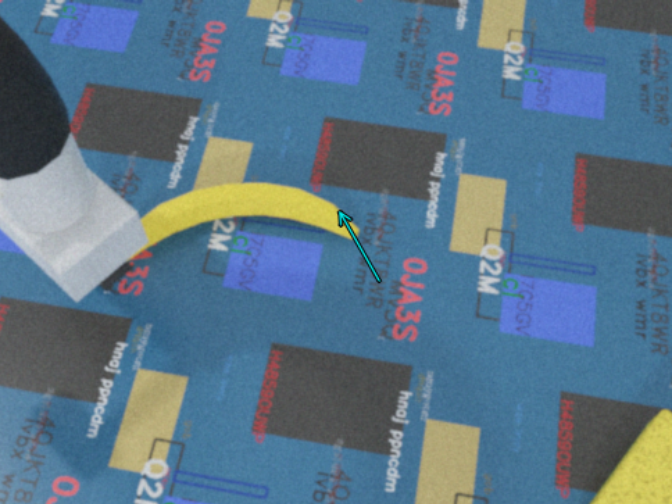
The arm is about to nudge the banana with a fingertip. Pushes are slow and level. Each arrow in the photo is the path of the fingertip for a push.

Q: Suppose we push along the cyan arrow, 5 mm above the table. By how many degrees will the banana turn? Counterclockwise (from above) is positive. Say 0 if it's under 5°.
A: 11
